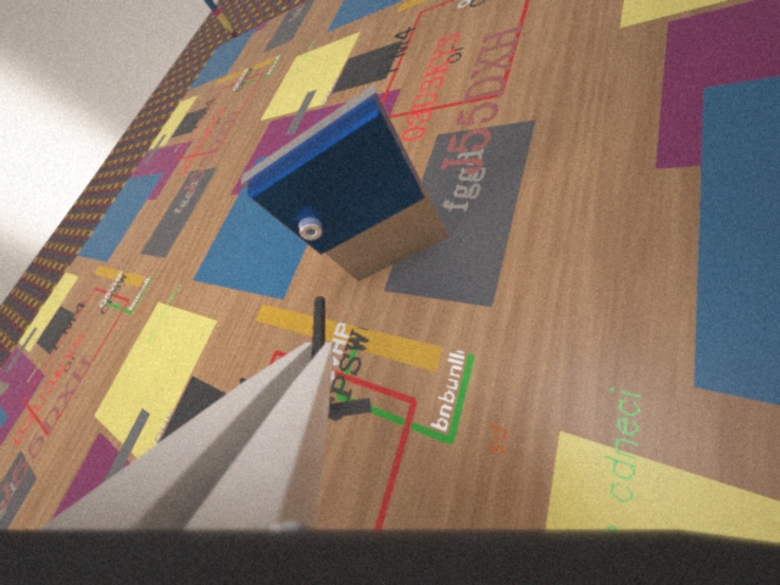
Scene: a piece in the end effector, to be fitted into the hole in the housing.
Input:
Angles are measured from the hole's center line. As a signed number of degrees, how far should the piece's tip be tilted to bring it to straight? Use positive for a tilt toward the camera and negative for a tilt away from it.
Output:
+11°

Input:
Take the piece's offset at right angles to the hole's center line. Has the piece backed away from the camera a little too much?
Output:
No

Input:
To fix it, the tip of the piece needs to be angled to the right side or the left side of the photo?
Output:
It needs to be angled to the left side.

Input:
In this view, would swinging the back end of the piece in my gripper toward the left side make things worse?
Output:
Yes

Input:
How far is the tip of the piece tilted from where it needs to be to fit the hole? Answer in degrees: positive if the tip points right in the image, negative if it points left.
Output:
+7°
